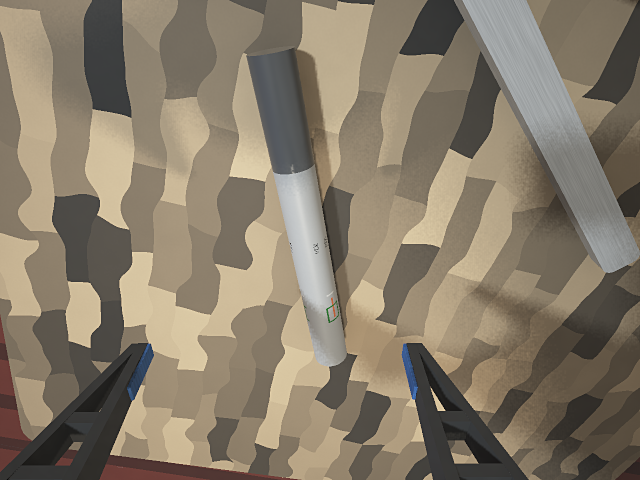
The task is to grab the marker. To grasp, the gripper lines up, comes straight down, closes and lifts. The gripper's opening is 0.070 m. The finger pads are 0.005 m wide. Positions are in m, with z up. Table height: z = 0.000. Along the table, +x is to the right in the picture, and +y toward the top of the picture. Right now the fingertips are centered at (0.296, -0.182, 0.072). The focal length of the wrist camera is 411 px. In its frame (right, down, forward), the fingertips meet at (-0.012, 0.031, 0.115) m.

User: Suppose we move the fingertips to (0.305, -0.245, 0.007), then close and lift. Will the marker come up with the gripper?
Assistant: Yes

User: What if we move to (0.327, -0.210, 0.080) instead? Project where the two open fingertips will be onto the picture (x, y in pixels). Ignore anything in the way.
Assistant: (268, 435) and (501, 434)

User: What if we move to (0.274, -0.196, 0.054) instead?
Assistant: (112, 337) and (322, 337)

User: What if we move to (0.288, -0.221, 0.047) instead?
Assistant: (176, 374) and (360, 374)

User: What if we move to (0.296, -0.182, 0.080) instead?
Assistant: (142, 372) and (408, 372)

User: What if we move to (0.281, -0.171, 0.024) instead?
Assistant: (151, 229) and (343, 230)
